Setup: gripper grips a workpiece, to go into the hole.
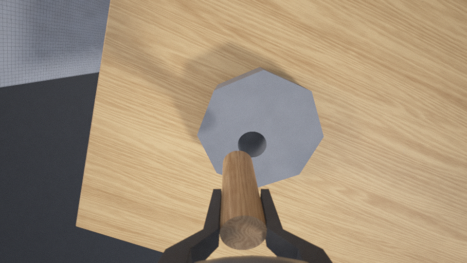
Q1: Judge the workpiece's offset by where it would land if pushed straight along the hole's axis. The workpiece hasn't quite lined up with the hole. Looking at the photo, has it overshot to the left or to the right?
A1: It has overshot to the left.
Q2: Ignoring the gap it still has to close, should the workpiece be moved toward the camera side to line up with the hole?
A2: No
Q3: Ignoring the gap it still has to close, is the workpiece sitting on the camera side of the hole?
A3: Yes
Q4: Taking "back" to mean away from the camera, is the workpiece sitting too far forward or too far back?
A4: too far forward
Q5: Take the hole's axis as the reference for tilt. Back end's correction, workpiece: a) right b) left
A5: b
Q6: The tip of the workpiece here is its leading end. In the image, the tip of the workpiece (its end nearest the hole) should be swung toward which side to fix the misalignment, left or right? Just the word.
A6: right
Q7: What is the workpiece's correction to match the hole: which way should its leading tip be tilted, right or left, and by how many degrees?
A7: Right, 3 degrees
